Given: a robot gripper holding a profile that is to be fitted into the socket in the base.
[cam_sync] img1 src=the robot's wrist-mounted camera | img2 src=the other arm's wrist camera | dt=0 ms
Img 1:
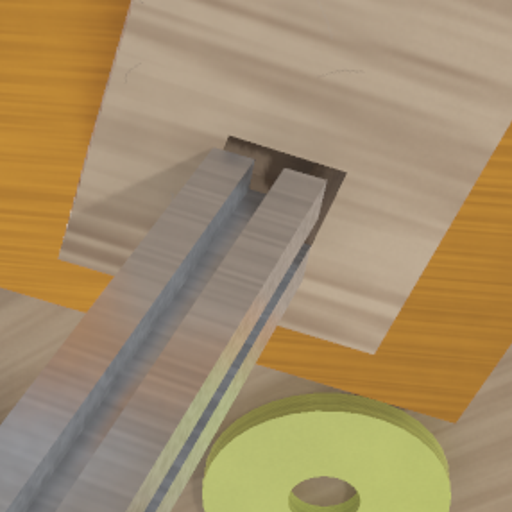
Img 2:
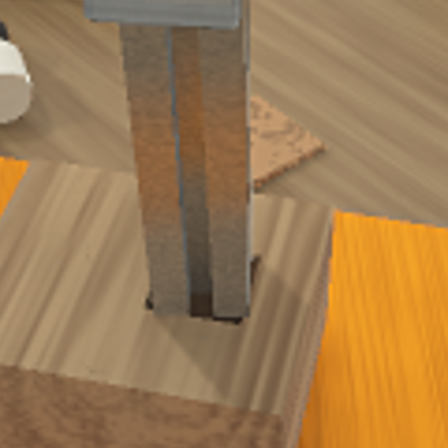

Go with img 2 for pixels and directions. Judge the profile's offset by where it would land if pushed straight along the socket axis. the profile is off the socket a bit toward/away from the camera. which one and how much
toward, 1 mm
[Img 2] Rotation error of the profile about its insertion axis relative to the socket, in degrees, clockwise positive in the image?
-11
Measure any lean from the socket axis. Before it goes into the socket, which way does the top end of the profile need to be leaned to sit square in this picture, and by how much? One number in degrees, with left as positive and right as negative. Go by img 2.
-2°
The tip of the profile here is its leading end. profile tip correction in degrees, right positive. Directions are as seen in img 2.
-2
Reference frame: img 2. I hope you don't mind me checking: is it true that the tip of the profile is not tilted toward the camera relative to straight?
Yes
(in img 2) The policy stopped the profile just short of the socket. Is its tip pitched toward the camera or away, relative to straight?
Its tip is pitched away from the camera.
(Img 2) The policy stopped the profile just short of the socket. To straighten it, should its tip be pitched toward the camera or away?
Its tip should be pitched toward the camera.
